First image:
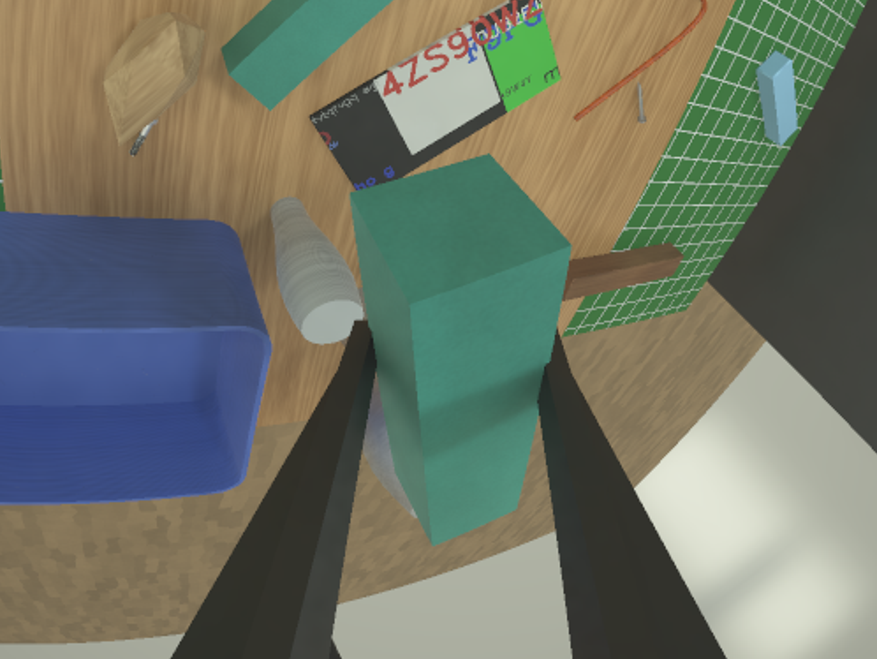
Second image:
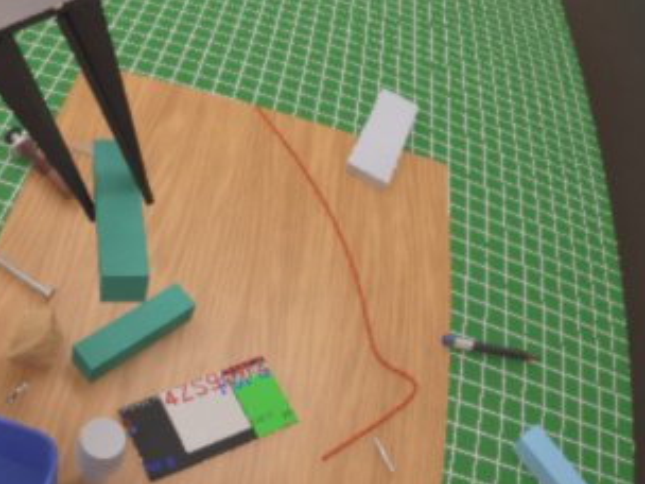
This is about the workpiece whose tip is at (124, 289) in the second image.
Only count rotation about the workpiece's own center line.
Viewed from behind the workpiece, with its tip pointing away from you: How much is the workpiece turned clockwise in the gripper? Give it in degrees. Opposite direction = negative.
-26.5
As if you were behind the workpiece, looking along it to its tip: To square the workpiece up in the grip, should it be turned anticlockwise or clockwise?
clockwise
